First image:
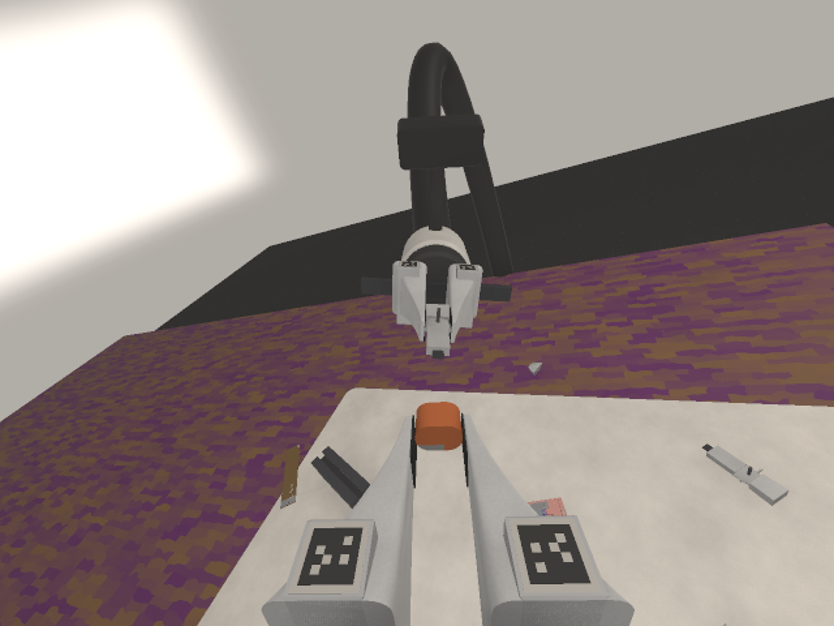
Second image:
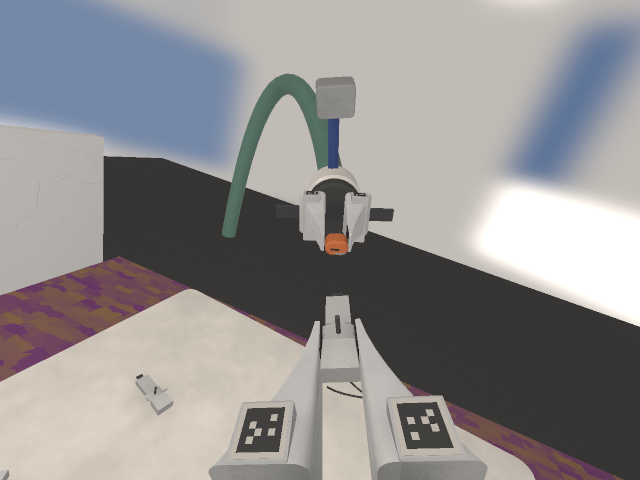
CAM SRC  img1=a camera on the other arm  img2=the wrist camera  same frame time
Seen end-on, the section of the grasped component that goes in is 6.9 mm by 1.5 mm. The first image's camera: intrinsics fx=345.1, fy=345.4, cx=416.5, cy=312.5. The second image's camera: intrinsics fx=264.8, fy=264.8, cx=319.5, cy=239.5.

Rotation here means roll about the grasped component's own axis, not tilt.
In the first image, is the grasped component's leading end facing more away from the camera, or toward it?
toward
